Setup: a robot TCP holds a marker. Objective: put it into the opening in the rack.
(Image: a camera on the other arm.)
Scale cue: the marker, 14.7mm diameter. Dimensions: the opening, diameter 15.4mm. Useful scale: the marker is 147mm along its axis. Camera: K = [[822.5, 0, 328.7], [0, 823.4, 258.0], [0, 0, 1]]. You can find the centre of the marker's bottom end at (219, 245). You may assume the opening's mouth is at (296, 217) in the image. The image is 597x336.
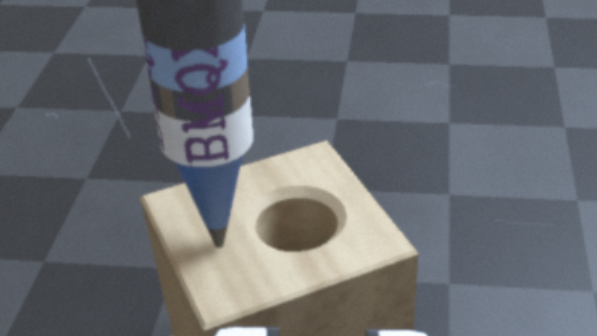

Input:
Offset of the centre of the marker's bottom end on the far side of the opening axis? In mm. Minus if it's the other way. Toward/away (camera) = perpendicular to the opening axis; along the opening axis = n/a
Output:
-5
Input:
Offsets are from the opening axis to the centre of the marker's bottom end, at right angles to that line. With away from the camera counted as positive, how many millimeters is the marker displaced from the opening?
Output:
-5 mm
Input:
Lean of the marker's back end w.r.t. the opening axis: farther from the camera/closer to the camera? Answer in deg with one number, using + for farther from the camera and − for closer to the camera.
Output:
1.0
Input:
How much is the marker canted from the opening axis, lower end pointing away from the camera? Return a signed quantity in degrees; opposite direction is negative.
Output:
-1.0
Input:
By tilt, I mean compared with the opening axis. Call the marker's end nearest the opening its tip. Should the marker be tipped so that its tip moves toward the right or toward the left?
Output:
Its tip should move toward the right.
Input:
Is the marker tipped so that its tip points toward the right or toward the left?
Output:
Its tip points toward the left.
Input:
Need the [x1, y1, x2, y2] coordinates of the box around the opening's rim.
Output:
[254, 191, 337, 245]
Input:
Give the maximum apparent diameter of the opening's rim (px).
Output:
83 px
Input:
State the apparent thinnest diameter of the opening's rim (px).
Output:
54 px
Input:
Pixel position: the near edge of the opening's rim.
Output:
(300, 245)
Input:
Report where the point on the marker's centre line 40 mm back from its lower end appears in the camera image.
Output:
(194, 39)
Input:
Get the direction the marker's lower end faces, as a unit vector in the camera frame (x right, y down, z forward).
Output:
[0.00, 0.74, 0.67]
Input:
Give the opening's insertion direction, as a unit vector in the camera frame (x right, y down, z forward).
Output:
[0.03, 0.72, 0.69]
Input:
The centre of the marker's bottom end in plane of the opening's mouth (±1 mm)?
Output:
Yes
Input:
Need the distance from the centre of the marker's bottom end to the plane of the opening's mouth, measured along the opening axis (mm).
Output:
0 mm
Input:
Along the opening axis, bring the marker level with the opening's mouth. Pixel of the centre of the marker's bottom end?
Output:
(219, 246)
